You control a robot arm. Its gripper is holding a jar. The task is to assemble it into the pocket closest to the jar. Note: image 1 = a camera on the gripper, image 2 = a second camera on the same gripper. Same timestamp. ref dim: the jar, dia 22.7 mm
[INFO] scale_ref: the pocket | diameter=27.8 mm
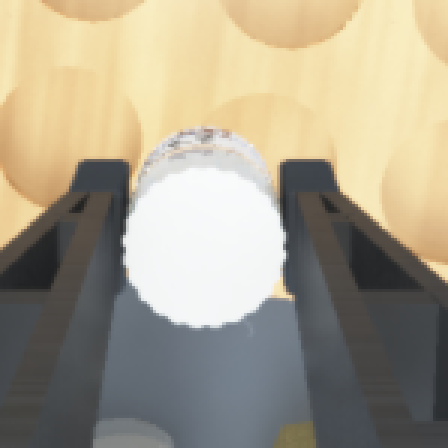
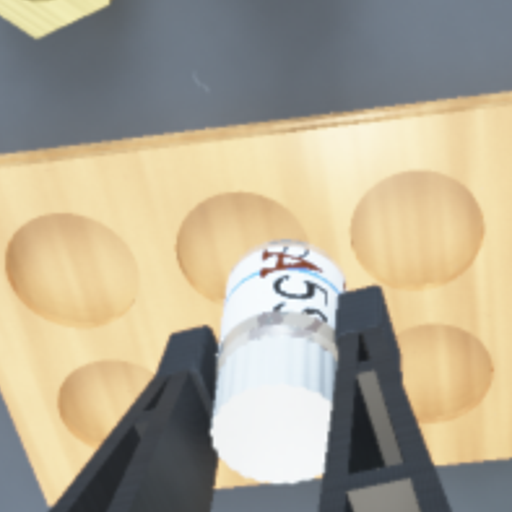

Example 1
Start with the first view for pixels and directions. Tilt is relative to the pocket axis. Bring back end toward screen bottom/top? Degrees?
Toward screen bottom, 5°

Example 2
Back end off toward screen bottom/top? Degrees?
Toward screen top, 5°

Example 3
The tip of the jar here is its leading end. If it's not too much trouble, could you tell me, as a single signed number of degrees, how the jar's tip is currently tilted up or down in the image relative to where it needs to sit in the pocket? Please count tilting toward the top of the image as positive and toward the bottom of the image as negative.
-5°

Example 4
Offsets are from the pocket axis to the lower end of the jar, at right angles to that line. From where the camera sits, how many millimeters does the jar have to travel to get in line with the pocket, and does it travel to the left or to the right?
11 mm, to the right
